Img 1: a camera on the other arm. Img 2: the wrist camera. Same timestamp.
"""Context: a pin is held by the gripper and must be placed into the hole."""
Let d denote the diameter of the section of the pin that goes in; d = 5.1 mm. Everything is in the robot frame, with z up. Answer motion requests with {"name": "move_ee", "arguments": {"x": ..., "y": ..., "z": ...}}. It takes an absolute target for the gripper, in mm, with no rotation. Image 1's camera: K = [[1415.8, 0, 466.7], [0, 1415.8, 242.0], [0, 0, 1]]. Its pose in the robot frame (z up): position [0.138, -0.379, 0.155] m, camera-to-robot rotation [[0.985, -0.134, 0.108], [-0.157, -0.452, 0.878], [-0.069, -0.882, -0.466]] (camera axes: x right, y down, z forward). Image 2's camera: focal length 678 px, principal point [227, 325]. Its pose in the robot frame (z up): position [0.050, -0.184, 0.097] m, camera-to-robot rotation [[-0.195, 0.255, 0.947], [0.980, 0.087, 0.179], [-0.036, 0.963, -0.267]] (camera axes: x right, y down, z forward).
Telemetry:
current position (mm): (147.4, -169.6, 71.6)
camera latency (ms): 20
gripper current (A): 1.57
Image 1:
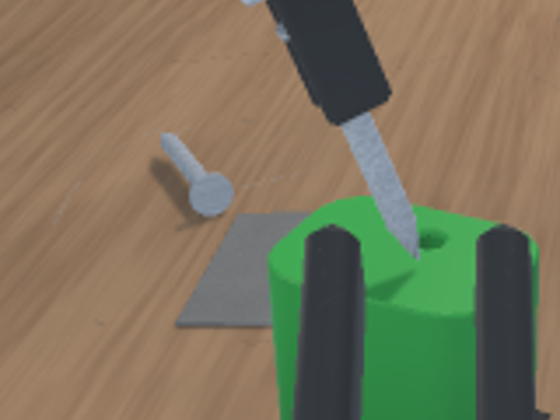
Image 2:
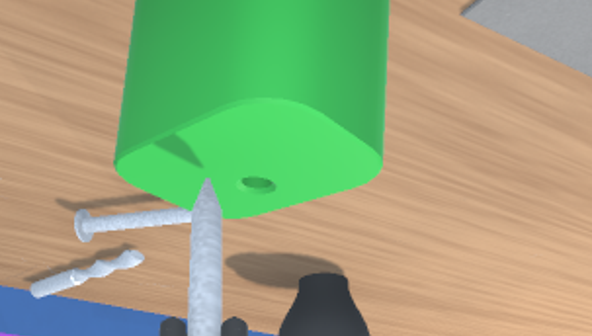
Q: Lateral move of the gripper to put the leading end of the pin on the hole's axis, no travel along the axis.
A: {"name": "move_ee", "arguments": {"x": 150.4, "y": -160.4, "z": 71.8}}
